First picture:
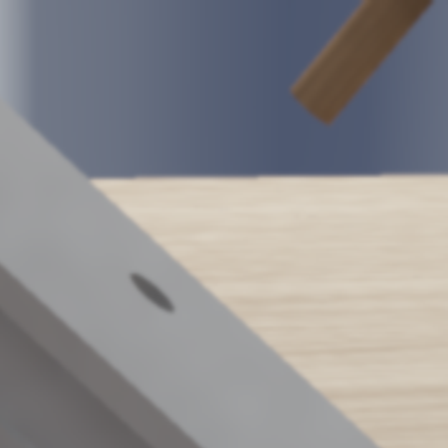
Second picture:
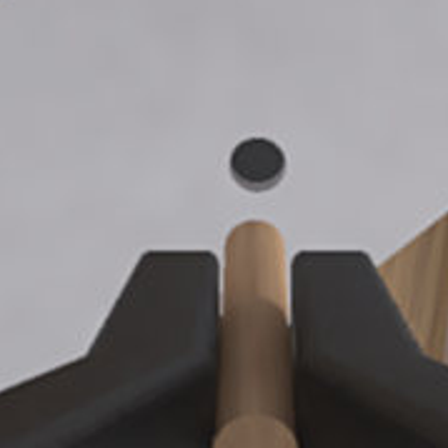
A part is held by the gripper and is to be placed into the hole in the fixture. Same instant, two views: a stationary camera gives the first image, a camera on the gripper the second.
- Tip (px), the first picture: (310,106)
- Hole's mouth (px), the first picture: (152,292)
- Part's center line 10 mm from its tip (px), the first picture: (386,15)
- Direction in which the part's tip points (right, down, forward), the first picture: [-0.65, 0.67, 0.35]
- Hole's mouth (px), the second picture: (257,164)
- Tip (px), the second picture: (254,248)
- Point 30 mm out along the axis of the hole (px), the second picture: (258,291)
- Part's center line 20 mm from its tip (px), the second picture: (255,361)
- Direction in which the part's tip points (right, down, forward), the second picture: [0.00, -0.37, 0.93]
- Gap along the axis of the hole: 21.4 mm
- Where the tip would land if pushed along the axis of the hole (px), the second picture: (254,164)
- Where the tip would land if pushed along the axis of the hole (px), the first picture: (153,294)
